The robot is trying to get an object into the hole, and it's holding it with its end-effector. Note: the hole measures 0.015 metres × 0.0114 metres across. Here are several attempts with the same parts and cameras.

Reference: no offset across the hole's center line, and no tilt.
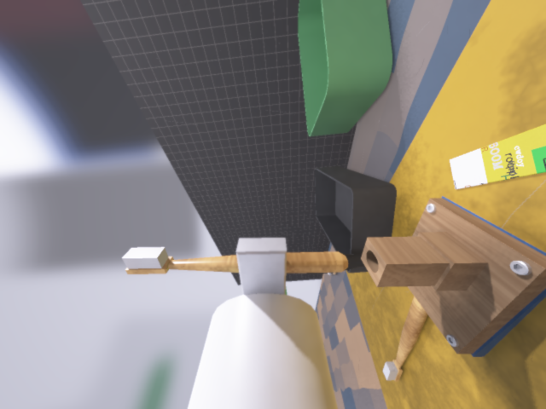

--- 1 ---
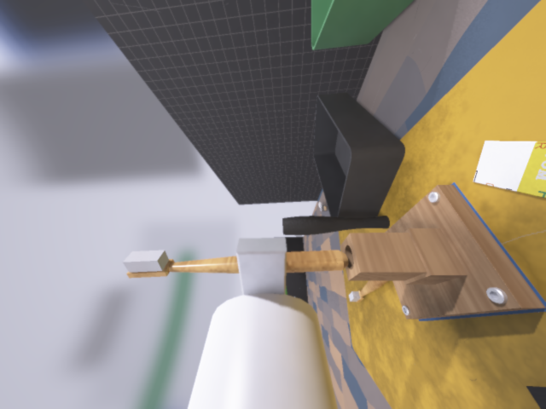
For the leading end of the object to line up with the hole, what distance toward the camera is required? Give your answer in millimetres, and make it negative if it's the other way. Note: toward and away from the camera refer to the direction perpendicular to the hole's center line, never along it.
5
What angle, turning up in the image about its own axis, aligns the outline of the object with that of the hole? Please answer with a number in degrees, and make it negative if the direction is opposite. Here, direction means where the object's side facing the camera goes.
-25.6
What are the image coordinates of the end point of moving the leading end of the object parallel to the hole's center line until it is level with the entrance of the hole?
(346, 259)

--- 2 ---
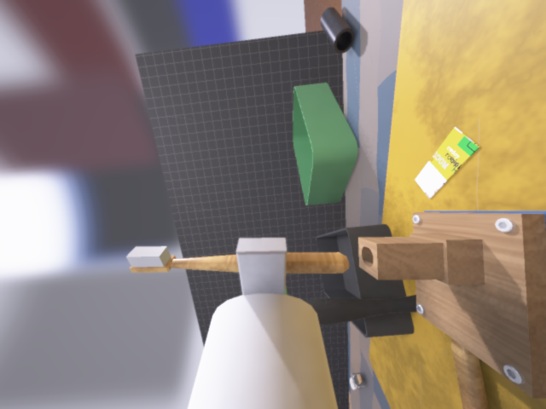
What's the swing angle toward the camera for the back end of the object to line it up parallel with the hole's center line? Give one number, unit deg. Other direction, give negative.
0.4
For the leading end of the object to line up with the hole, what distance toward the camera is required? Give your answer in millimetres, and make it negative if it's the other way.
4
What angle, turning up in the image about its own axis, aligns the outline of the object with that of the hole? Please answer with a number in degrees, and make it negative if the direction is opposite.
31.4
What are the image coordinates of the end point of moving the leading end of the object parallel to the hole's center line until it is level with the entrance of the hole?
(364, 262)

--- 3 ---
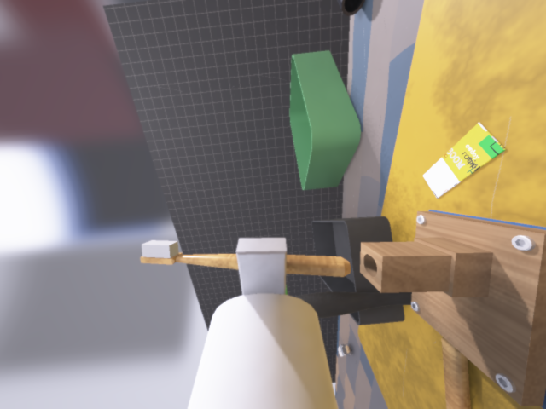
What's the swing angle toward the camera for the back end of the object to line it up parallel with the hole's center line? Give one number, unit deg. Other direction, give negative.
7.5
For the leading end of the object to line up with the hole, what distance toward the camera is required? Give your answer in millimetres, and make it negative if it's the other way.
4
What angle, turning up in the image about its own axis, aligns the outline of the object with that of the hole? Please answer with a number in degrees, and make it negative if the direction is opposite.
0.9
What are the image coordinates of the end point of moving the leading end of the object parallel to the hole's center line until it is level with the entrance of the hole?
(366, 266)

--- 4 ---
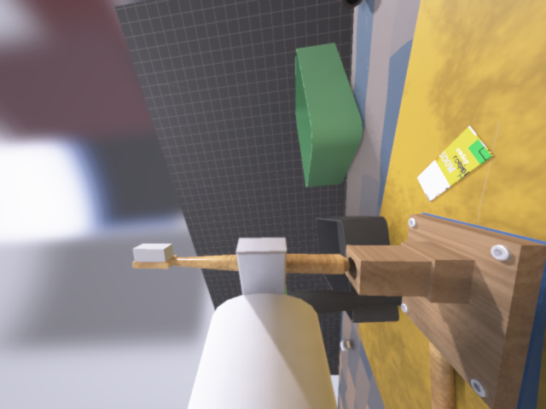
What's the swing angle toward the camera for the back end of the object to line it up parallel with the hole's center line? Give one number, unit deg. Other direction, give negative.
0.0
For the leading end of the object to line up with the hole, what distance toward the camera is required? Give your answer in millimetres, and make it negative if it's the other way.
4
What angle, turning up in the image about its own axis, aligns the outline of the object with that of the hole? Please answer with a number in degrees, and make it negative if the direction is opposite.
2.6
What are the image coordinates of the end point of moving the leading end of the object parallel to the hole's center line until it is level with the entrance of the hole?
(349, 264)

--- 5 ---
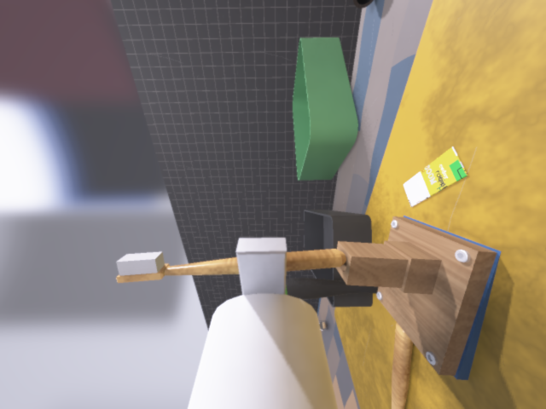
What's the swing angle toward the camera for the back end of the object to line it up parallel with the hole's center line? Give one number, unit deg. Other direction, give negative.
-2.2
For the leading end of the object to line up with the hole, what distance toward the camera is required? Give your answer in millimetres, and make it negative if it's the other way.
-5
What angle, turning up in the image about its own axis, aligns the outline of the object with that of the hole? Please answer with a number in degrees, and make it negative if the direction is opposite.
0.6
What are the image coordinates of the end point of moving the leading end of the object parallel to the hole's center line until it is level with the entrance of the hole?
(344, 257)

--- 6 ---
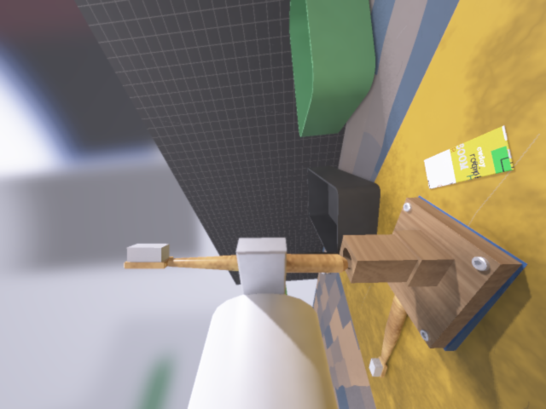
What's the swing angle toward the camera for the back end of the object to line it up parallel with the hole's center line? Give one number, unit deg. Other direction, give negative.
-0.9
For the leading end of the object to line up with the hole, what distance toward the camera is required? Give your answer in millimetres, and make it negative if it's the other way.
-3
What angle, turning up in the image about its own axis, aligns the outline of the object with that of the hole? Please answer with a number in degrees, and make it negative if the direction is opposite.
-26.6
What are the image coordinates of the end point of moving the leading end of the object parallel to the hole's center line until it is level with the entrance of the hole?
(349, 263)

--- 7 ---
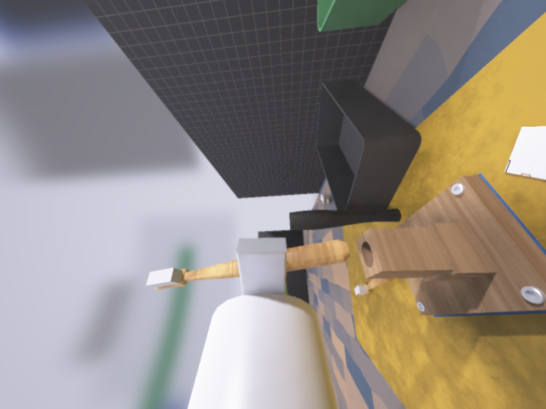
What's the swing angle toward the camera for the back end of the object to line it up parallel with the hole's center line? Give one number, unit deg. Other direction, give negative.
16.7
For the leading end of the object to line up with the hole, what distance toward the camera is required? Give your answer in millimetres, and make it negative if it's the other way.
-1
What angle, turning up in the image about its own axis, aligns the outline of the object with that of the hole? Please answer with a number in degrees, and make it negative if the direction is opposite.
-0.2
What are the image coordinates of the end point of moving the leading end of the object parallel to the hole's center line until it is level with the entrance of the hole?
(367, 249)
